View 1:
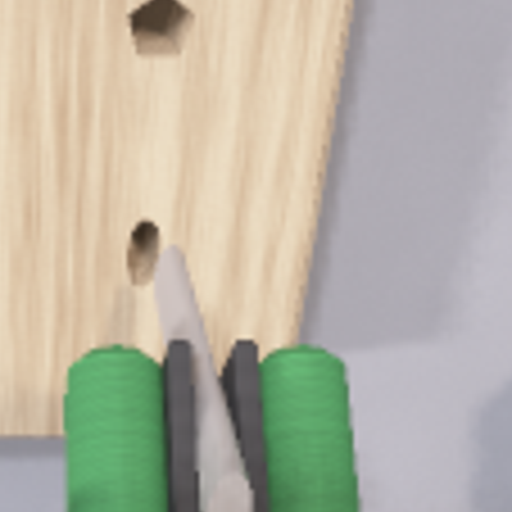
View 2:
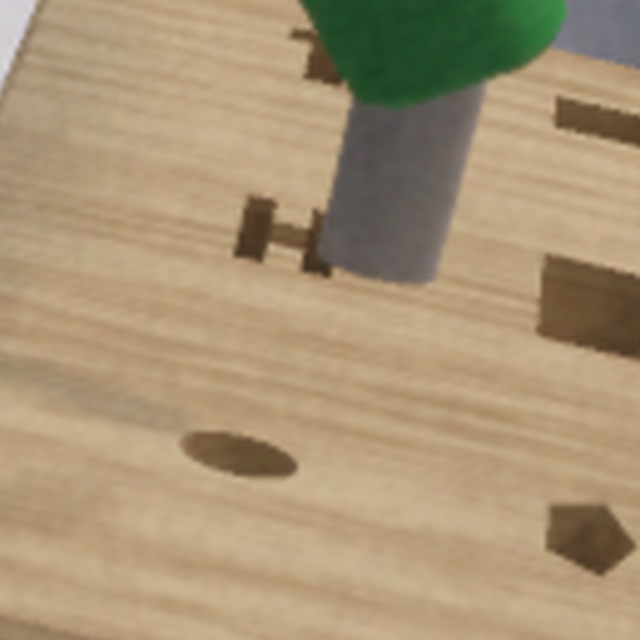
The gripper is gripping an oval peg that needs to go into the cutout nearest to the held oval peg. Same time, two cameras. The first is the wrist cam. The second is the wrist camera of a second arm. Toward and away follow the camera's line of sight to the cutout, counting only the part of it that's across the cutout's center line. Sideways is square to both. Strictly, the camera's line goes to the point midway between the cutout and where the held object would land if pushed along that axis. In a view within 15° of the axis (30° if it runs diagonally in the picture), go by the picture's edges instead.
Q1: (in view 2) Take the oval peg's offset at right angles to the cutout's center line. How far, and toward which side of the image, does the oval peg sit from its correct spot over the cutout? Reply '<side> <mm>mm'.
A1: right 6.6mm
